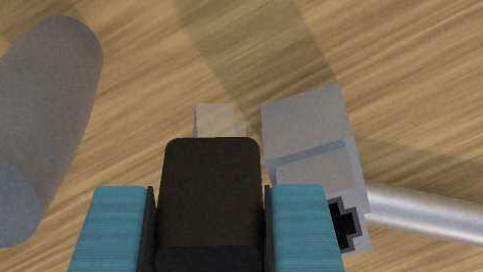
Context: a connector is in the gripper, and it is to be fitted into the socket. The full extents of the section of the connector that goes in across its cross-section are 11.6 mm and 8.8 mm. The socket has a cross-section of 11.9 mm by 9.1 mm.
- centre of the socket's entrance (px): (326, 229)
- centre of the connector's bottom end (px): (215, 132)
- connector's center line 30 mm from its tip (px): (212, 236)
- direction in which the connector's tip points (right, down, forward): [-0.01, -0.69, 0.72]
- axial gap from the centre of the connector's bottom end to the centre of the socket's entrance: 0.4 mm
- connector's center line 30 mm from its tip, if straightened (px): (209, 229)
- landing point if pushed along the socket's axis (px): (215, 131)
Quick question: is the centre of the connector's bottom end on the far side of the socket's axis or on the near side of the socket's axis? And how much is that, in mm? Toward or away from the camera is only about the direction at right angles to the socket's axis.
near side, 24.0 mm
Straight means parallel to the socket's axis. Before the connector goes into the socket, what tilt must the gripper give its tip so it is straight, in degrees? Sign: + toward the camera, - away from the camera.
-2.2°
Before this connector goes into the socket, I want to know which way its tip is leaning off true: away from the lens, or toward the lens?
Toward the lens
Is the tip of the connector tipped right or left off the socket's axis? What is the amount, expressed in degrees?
left, 0.4 degrees
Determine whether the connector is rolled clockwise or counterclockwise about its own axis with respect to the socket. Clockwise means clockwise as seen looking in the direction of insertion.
clockwise
